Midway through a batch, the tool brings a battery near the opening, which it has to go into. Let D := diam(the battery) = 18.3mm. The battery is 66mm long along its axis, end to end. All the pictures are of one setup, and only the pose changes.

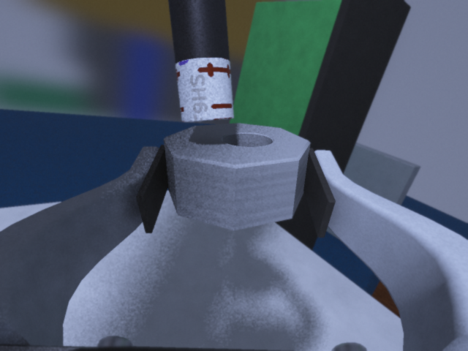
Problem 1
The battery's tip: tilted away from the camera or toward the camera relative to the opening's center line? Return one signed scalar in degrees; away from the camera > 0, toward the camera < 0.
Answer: -12
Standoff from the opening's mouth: 9 mm

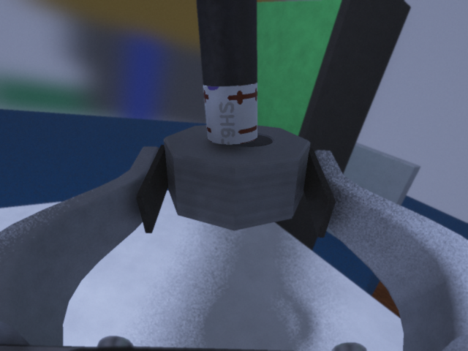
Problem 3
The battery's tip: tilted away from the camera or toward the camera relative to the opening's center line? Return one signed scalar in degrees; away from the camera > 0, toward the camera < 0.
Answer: +1
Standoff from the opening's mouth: 3 mm

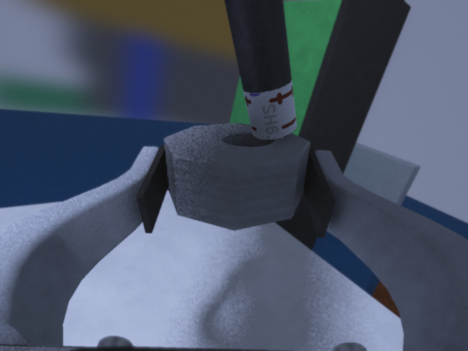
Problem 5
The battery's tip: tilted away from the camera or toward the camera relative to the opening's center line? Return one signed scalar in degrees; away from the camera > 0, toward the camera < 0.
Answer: +11
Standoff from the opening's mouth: 3 mm

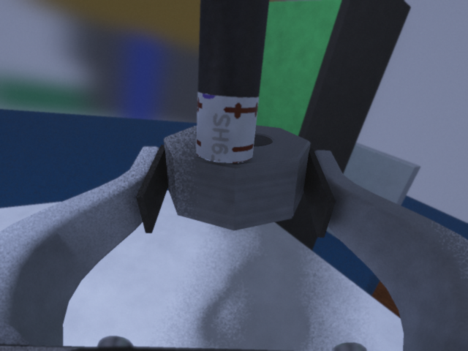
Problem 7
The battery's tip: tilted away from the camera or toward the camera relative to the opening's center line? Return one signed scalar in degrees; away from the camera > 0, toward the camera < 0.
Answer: -2
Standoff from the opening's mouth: 1 mm

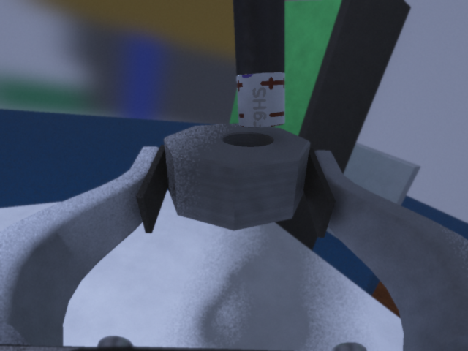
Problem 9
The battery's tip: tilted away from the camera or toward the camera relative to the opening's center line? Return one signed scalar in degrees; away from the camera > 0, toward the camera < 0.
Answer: -6
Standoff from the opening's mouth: 5 mm

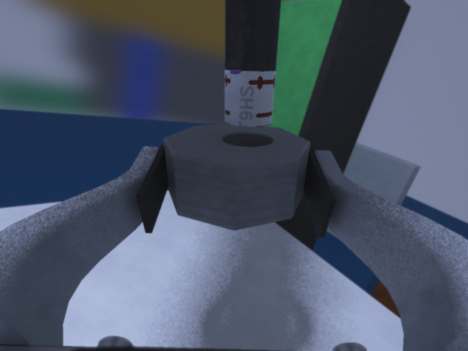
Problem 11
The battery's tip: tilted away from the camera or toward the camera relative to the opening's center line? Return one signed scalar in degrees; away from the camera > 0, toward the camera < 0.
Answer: 0
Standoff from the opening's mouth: 7 mm

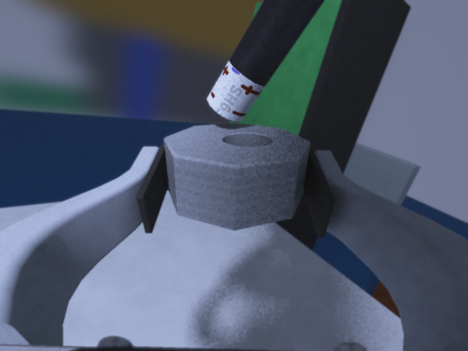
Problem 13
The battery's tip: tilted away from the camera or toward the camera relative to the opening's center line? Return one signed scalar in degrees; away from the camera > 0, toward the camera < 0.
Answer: +12
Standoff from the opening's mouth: 8 mm

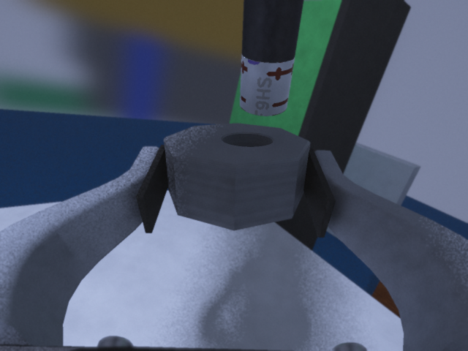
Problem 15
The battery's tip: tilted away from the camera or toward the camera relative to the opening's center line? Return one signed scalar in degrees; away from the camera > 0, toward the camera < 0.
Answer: +16
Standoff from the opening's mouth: 13 mm
